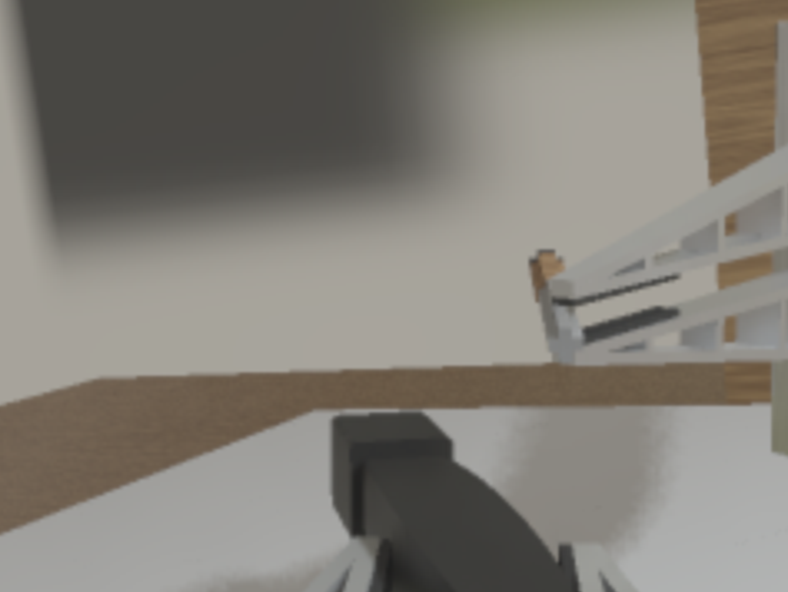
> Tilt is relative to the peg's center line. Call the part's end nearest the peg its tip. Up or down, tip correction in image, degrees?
Up 3°
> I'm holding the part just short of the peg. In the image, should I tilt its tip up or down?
Up
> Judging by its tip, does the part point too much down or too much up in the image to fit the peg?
down
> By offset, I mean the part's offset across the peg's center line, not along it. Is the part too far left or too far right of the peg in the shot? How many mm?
Left, 30.1 mm
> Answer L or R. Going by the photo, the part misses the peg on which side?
L
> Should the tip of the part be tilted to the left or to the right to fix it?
The tip should be tilted to the right.
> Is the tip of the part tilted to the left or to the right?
The tip is tilted to the left.
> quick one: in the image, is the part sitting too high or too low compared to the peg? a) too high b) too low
b
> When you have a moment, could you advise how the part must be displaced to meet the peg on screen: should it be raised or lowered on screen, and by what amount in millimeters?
Raised, 14.7 mm
